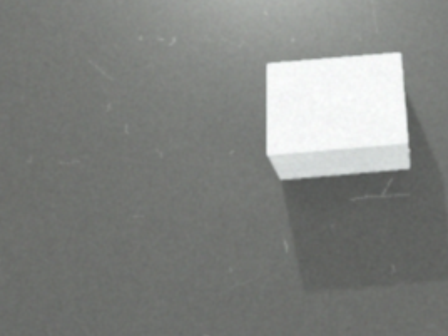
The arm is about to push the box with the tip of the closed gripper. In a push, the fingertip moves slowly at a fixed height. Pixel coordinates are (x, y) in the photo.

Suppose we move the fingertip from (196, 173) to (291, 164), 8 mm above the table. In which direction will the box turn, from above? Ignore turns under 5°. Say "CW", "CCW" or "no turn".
CCW
